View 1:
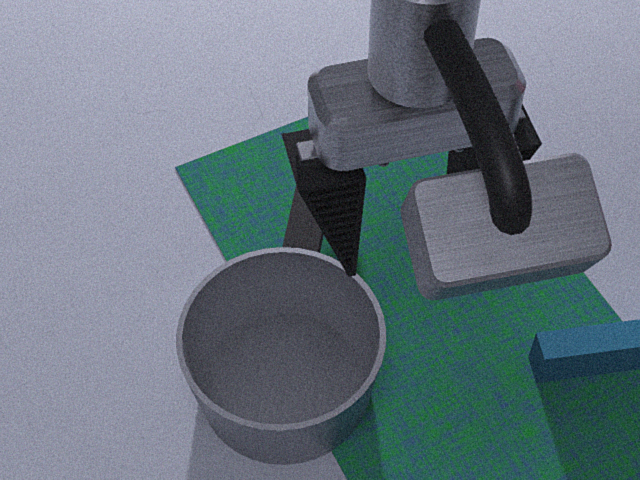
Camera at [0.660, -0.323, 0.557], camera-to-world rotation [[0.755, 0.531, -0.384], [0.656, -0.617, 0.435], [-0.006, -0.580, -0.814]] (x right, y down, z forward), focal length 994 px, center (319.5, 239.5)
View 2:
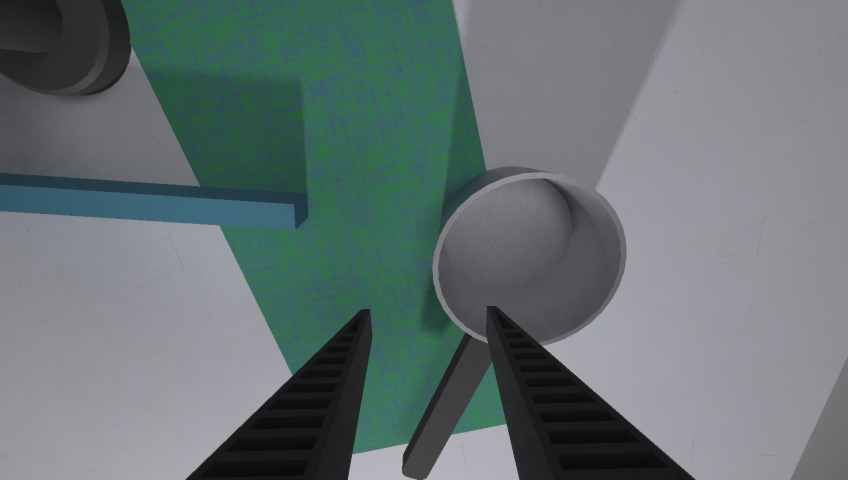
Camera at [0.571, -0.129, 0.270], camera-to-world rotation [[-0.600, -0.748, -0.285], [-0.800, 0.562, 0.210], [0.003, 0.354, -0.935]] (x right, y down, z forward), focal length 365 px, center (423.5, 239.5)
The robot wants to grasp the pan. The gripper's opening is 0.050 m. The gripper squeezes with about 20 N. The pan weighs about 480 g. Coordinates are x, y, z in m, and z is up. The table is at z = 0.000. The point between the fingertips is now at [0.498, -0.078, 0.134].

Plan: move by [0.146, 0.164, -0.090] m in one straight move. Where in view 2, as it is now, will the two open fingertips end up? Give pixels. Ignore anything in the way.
[50, 220] and [127, 218]

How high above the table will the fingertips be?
0.044 m

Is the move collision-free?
Yes

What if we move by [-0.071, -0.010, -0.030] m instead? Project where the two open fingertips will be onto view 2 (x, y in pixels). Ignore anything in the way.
[472, 370] and [562, 368]

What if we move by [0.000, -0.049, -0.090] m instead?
[449, 203] and [527, 201]

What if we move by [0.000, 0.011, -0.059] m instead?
[370, 276] and [455, 273]

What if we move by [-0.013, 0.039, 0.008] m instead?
[320, 397] and [432, 394]
